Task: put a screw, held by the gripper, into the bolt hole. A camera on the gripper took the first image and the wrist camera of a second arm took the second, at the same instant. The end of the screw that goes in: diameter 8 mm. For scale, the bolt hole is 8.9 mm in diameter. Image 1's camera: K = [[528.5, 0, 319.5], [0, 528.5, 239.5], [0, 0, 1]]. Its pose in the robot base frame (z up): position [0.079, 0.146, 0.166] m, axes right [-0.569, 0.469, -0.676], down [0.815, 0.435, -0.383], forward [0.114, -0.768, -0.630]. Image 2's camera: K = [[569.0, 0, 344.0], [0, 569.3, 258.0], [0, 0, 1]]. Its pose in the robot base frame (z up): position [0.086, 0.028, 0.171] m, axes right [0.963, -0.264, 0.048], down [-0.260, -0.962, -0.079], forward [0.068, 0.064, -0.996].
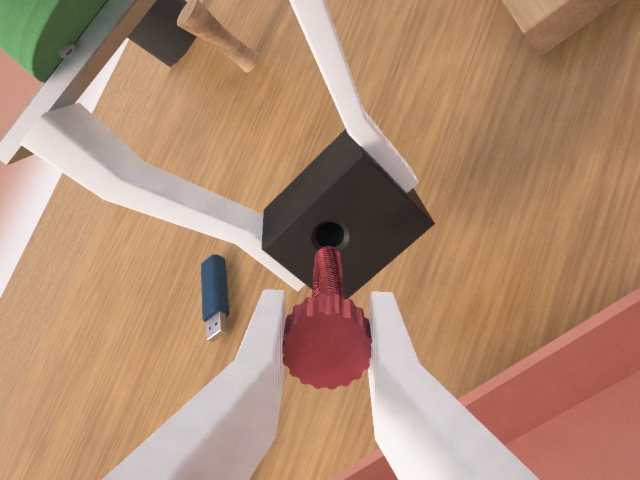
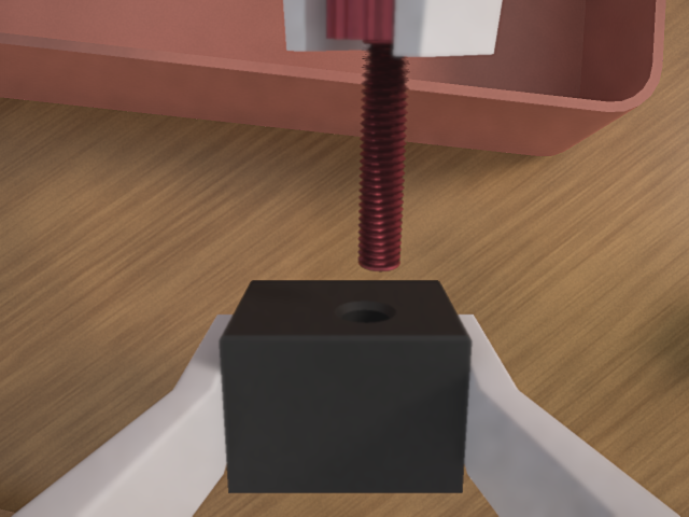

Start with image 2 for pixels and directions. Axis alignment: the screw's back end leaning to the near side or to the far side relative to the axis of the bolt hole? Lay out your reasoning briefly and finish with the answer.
If it were straight, the screw would be seen about 74° from end-on
It's seen about 68° from end-on
Its back end leans 74 - 68 = 6° to the near side, so its tip points to the far side
=> near side

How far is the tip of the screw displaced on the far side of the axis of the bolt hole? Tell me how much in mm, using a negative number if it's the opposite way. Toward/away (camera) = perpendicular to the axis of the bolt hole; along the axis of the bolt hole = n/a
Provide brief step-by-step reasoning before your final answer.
Image 2: tip at [379, 263], bolt hole at [365, 311]
Image 1: tip at [328, 258], bolt hole at [330, 237]
Let g be the gap along the axis, d the offset away from image 2's camera, and s the offset to the right in image 2
s ≈ 2.4 mm
In image 2 it looks 8.7 mm out along the axis: 0.94 g + 0.35 d = 8.7
In image 1 it looks 5.8 mm out along the axis: 0.46 g + 0.75 d + 0.47 s = 5.8
Solving: g = 9.0 mm, d = 0.7 mm
=> 0.7

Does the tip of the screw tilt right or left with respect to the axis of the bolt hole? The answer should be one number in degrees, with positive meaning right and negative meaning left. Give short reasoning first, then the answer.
Tip at [379, 263]
30 mm back along its center line: [384, 94]
If it were straight, that would be at [381, 93]
The difference has a component of 2.6 px right
At about 6.0 px/mm, that's 2.6 / 6.0 = 0.4 mm
Its back end leans asin(0.4 / 30) = 1° that way, so its tip points left
=> -1
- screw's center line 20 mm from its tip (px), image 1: [327, 291]
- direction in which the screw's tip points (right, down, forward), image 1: [0.02, -0.39, 0.92]
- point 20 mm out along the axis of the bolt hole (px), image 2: [366, 205]
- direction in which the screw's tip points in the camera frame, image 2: [-0.01, 0.93, 0.37]
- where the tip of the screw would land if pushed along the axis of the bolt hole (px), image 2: [378, 310]
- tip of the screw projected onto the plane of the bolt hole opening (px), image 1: [325, 243]

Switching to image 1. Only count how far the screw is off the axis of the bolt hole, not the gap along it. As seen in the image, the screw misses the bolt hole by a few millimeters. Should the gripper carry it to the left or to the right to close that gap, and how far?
To the right, 1.7 mm
